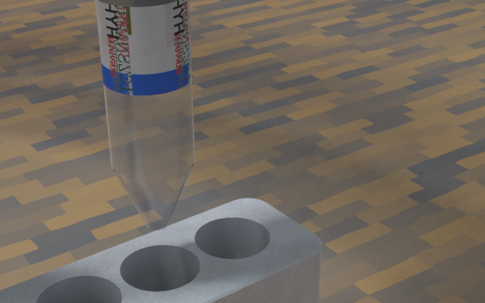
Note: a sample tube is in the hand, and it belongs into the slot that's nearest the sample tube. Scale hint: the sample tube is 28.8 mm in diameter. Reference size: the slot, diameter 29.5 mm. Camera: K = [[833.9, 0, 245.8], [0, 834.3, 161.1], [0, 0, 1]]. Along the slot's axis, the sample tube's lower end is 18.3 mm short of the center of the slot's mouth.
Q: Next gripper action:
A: It's lined up and straight, so slide it straight in.
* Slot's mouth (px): (160,267)
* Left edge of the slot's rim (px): (119,270)
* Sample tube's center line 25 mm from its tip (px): (153,163)
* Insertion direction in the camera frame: [0.00, 0.88, 0.47]
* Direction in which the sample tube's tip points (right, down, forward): [0.01, 0.88, 0.47]
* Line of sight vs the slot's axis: 55°
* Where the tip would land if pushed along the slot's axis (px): (160,267)
